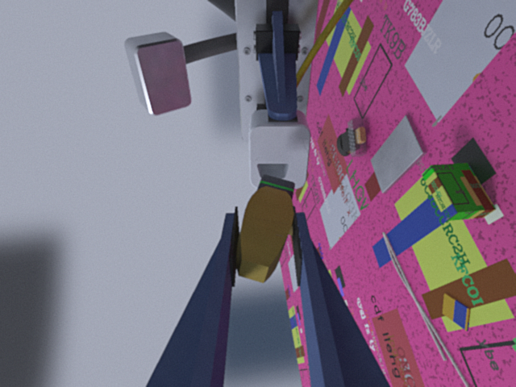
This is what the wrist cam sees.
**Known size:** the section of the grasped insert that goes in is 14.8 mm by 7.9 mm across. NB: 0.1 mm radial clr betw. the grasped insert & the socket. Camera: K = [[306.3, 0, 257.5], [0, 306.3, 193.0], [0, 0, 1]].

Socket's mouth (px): (272, 171)
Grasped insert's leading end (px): (277, 185)
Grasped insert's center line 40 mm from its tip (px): (258, 250)
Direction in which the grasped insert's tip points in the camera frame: [0.20, -0.57, 0.80]
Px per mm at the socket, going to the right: 2.1
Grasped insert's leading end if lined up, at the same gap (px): (273, 185)
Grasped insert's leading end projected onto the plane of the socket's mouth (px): (276, 170)
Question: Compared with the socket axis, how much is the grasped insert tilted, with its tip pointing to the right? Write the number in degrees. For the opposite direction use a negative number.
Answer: 11
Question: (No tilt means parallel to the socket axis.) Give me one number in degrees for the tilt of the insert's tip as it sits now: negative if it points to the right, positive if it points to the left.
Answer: -11°
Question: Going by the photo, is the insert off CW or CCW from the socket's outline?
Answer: It's off 11° CW.
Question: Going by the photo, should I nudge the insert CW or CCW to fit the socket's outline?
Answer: Nudge it 11° CCW.
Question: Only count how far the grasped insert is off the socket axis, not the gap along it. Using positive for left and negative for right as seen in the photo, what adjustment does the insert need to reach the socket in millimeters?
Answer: +1.6 mm
